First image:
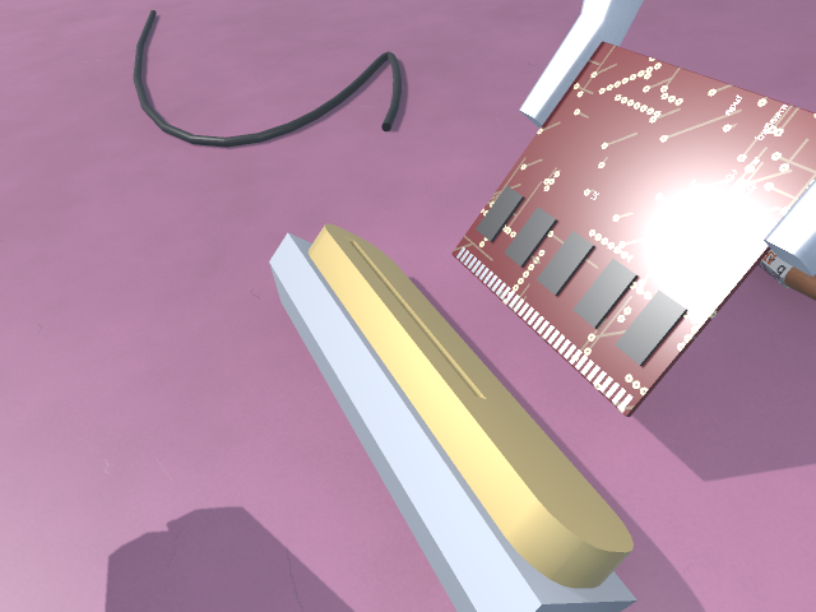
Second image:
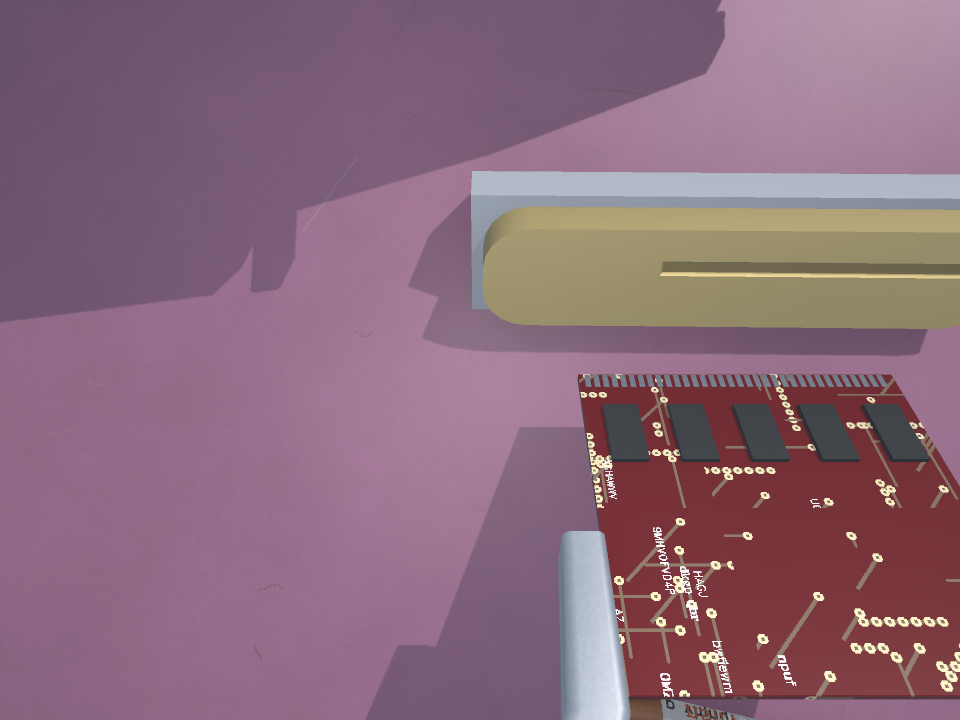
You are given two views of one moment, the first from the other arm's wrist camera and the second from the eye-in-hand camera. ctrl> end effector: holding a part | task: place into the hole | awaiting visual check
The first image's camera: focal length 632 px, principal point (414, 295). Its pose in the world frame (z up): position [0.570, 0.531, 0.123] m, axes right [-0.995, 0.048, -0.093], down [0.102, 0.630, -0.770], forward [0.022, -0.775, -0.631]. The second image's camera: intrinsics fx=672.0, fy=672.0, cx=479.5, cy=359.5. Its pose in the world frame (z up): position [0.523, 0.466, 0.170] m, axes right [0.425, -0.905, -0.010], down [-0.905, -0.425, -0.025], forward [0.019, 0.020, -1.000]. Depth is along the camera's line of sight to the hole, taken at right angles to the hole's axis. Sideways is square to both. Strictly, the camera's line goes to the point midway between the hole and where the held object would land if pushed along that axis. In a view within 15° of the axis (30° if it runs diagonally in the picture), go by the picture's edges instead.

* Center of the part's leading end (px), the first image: (526, 322)
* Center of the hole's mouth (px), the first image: (404, 304)
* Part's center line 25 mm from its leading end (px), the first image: (588, 240)
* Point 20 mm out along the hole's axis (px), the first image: (449, 240)
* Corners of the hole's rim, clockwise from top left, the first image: (346, 237), (353, 240), (481, 395), (474, 392)
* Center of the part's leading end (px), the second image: (733, 376)
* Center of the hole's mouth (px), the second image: (826, 270)
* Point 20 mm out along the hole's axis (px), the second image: (861, 329)
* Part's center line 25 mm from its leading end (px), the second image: (767, 465)
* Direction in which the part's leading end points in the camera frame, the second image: [0.00, -0.70, 0.71]
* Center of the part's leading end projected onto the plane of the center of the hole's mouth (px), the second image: (718, 334)
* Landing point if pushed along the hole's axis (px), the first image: (491, 367)
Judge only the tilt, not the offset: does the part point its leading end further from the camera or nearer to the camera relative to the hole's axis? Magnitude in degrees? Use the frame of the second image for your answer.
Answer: Nearer, 0.7°
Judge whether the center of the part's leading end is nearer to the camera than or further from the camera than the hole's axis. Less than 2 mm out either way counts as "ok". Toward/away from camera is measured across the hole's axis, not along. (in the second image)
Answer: Further
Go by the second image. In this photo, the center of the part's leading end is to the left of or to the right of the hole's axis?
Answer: Left
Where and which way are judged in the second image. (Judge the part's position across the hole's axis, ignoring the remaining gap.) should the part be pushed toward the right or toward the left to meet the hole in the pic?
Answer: toward the right
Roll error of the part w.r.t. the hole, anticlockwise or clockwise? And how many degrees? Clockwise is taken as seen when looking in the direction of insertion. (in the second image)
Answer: 0.0°
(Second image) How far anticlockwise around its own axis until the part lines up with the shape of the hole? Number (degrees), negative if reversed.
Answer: 0.0
